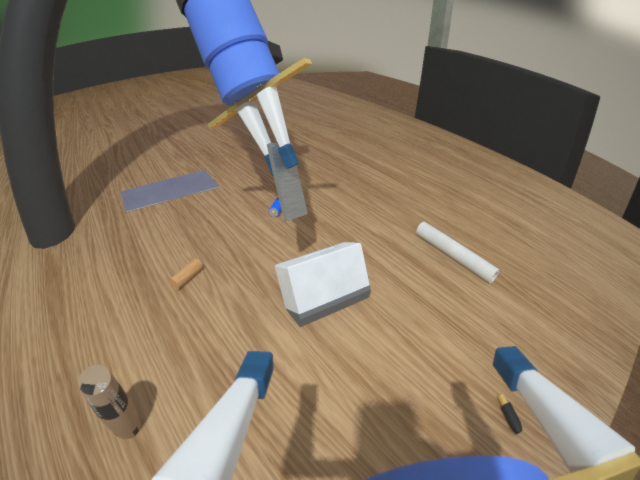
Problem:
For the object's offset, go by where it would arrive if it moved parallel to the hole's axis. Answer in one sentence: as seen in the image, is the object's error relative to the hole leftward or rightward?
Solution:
Its error is leftward.
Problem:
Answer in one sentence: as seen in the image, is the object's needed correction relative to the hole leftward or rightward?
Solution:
Its needed correction is rightward.
